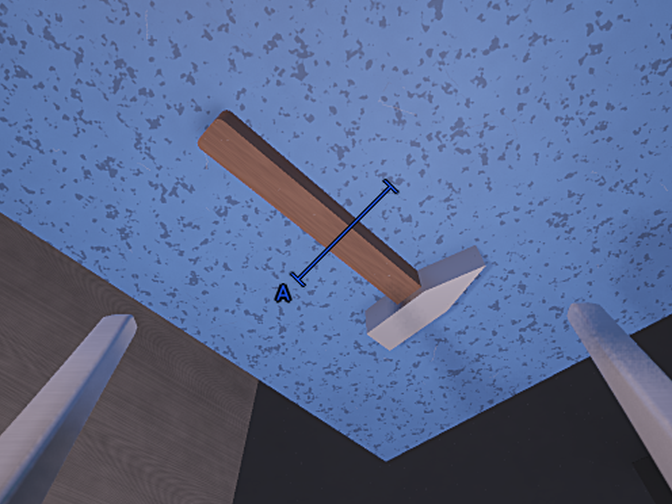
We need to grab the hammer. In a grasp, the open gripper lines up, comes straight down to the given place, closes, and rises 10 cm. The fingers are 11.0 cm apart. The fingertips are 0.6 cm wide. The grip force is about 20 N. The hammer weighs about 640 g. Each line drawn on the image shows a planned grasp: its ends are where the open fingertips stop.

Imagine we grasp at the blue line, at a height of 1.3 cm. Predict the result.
It swings in the fingers, since they grip too far from its center of mass.
